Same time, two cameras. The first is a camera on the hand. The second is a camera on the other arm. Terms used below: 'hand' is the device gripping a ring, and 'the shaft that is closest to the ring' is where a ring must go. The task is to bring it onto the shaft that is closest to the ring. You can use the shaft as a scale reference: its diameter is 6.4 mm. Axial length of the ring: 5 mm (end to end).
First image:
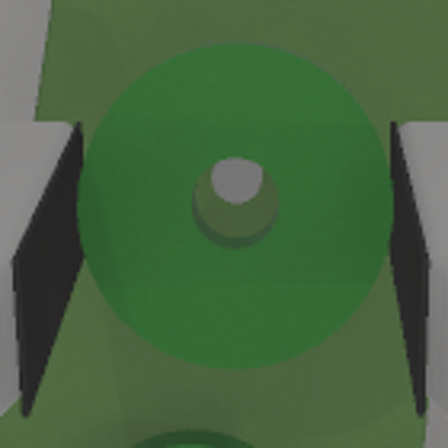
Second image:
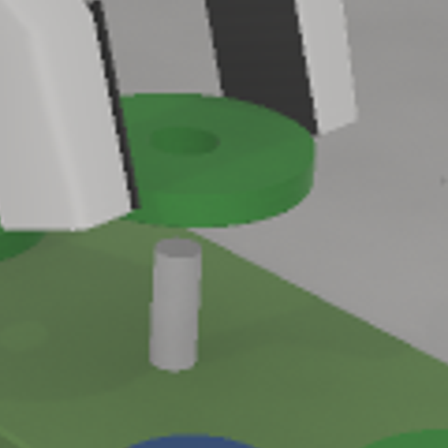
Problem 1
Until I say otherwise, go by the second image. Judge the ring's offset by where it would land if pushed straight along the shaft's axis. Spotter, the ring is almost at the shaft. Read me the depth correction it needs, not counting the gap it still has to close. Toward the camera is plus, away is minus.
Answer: -1 mm
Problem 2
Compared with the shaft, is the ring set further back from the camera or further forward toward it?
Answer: Further forward
